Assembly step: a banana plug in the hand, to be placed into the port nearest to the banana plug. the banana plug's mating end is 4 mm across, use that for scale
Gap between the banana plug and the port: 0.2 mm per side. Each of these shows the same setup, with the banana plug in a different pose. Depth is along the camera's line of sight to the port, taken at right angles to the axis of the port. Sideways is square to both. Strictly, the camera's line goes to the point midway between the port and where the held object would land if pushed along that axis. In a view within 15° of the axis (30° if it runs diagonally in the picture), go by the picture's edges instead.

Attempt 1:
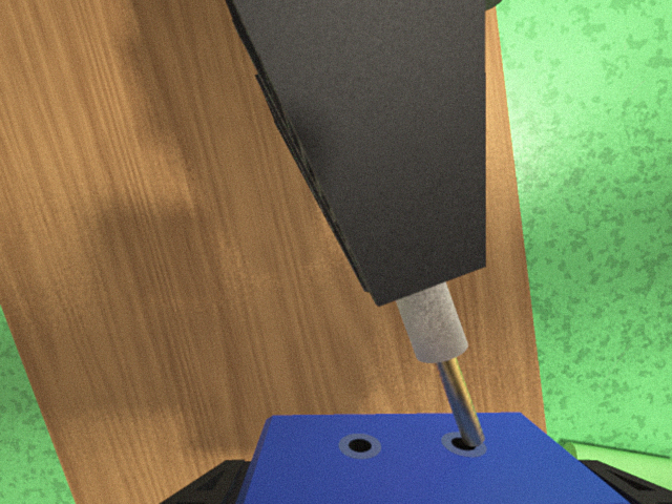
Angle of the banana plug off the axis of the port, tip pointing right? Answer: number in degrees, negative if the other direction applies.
18.2
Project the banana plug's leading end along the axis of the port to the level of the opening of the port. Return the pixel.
(474, 444)

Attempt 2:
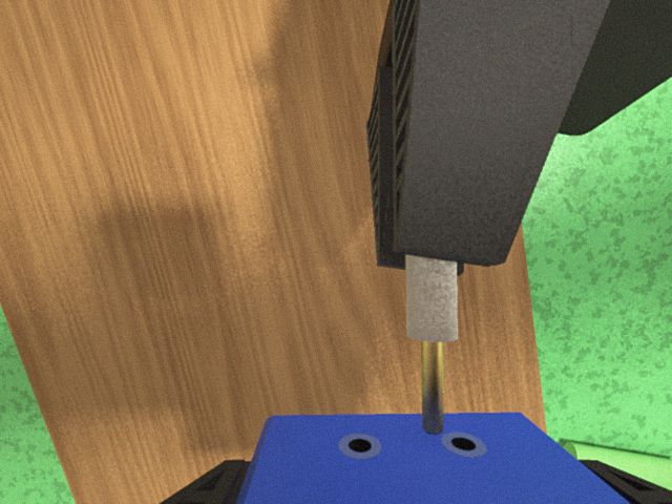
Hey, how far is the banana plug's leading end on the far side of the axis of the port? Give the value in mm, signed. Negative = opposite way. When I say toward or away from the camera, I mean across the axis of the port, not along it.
0
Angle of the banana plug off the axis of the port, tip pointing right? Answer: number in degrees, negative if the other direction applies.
0.9
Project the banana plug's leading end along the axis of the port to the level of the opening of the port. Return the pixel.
(432, 437)

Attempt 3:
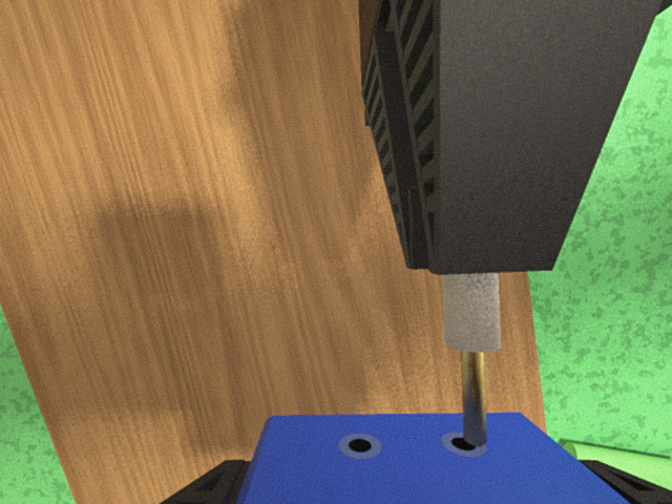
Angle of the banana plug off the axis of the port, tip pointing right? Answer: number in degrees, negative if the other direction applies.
2.0
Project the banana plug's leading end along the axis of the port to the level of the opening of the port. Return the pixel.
(475, 445)

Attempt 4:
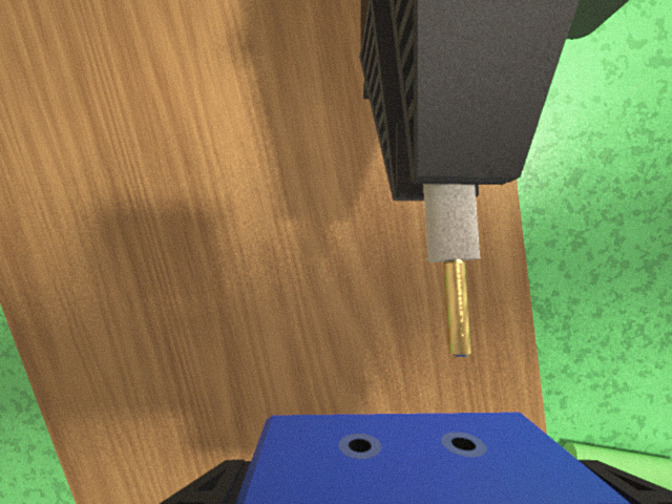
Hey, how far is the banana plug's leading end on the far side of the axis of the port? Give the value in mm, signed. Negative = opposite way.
1
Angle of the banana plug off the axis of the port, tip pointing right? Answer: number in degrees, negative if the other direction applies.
3.9
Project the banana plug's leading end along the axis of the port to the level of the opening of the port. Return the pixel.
(459, 439)

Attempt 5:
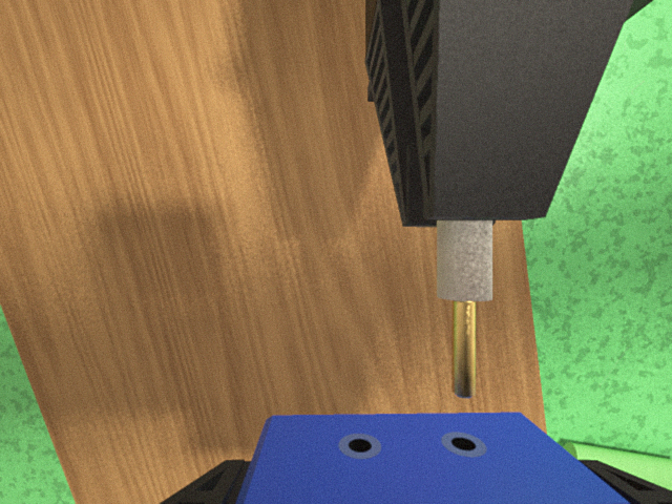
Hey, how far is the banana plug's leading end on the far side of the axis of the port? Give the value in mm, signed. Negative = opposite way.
0
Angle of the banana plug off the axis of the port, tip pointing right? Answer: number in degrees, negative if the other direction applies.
0.0
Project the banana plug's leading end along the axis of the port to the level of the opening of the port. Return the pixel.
(463, 444)
